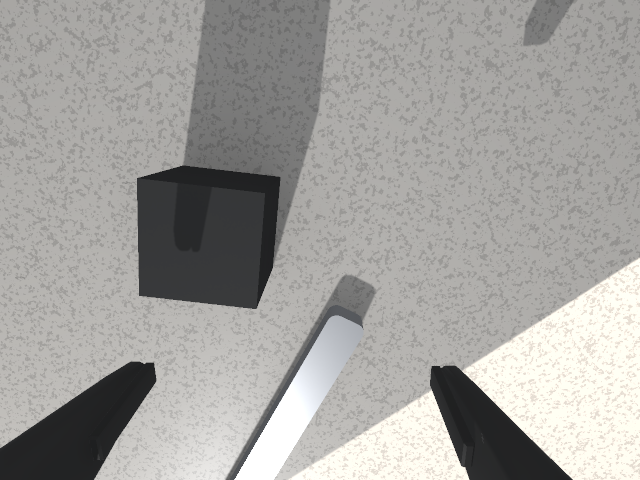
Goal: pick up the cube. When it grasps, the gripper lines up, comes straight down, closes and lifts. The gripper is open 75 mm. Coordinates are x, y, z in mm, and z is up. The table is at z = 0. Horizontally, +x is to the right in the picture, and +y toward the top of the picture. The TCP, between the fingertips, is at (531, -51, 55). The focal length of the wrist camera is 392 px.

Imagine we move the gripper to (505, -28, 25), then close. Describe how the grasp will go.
It's held firmly, and lifts cleanly.
